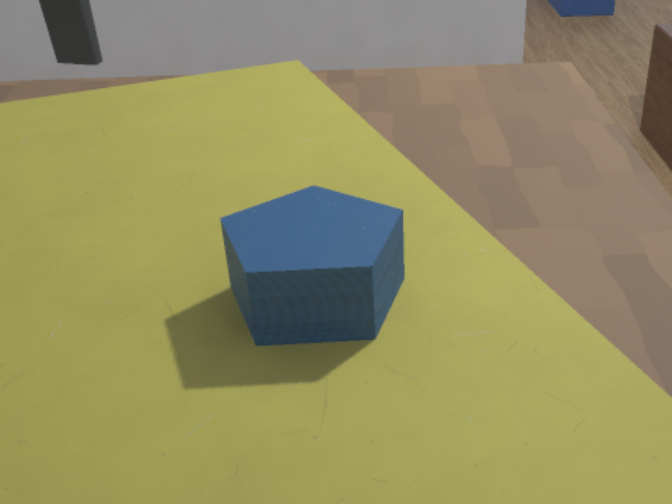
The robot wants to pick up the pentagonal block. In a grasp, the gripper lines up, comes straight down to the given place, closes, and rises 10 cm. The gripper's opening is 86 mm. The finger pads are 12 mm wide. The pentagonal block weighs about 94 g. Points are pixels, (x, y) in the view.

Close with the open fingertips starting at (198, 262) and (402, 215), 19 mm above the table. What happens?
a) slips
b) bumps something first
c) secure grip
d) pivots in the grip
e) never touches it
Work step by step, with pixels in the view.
Way in: clear.
The fingers overlap it by 13 mm from their tips.
Width at the pads: 58 mm
Once gripped, the pads press on it about 20° from head-on.
Weight: about 94 g
Center of mass: (314, 264), 16 mm horizontally from the middle of where it's gripped
The pads can hold that.
Answer: c
